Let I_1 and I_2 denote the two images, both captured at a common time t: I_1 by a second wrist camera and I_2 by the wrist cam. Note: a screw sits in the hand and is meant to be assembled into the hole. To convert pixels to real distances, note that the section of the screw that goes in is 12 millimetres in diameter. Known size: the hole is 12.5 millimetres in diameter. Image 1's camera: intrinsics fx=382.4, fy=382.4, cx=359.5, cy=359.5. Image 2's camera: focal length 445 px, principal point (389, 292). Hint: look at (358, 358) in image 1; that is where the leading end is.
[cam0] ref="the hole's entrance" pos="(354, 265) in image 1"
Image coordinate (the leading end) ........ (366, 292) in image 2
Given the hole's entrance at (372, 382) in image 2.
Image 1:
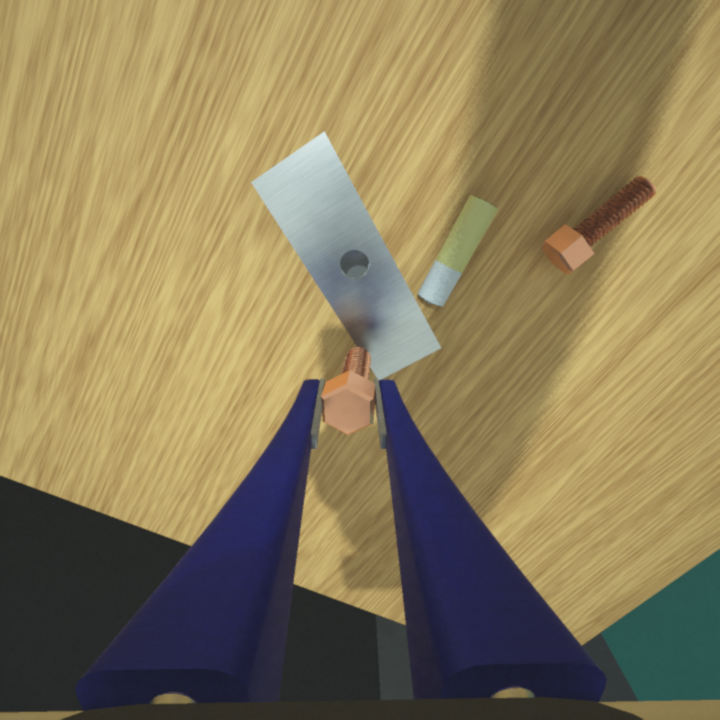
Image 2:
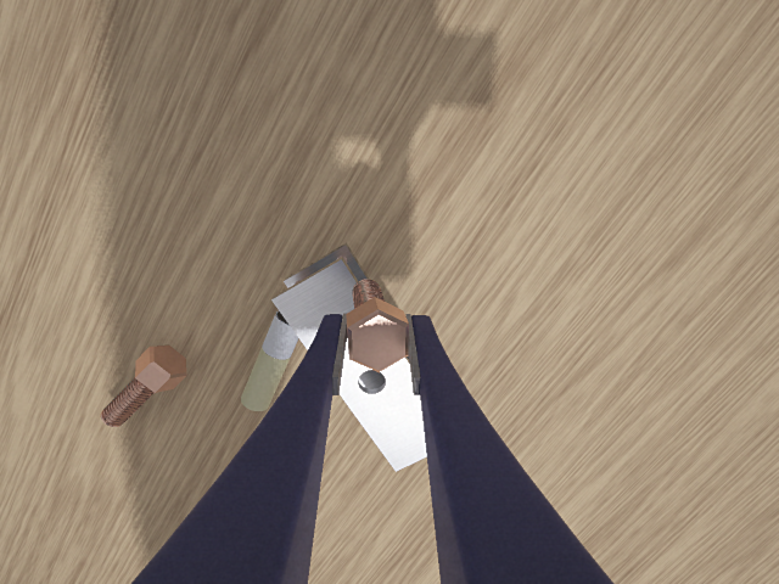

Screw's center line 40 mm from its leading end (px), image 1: (349, 402)
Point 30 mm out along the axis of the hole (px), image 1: (355, 281)
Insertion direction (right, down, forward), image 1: [-0.02, -0.42, 0.91]
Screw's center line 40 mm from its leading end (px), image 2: (377, 334)
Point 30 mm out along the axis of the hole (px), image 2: (370, 424)
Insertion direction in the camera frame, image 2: [-0.02, -0.34, 0.94]
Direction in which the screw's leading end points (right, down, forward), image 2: [-0.13, -0.34, 0.93]
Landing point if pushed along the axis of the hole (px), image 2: (366, 290)
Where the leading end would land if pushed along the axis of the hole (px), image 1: (358, 356)
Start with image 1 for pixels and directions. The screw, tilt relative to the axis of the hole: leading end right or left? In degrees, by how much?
Right, 6°
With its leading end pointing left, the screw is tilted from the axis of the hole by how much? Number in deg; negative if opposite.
-6
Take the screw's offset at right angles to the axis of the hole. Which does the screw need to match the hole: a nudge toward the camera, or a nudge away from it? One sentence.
It needs a nudge toward the camera.
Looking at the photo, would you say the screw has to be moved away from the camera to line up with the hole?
No
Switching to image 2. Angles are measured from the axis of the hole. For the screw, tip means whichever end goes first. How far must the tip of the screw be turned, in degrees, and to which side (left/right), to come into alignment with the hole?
6 degrees, right
